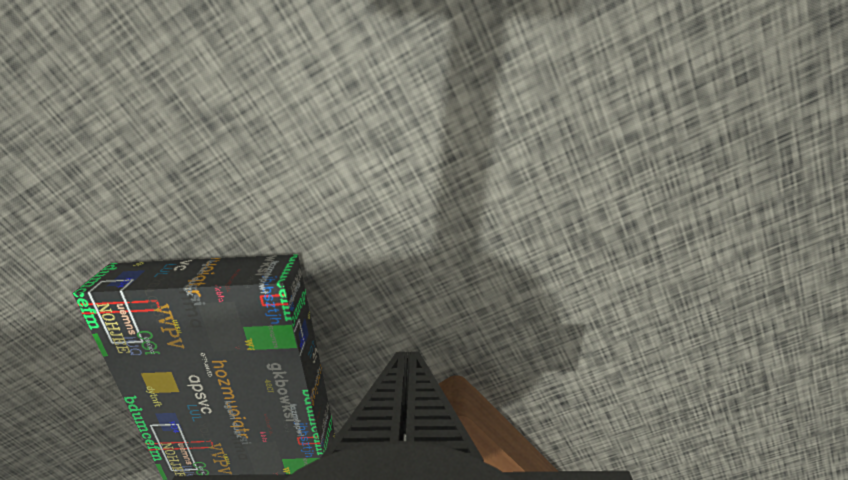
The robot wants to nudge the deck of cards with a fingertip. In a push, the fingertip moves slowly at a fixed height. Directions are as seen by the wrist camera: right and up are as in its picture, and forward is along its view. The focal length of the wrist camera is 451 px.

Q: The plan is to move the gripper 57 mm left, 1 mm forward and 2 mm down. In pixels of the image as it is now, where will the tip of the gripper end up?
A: (249, 370)

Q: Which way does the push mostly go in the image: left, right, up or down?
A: left

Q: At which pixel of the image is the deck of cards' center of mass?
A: (226, 379)

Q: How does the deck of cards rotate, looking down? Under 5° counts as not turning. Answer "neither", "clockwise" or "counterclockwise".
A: neither

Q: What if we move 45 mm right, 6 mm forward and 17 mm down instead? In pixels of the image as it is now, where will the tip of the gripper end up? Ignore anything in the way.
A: (531, 408)

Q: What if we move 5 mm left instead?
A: (394, 366)

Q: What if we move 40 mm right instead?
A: (520, 366)

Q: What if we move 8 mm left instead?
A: (386, 366)
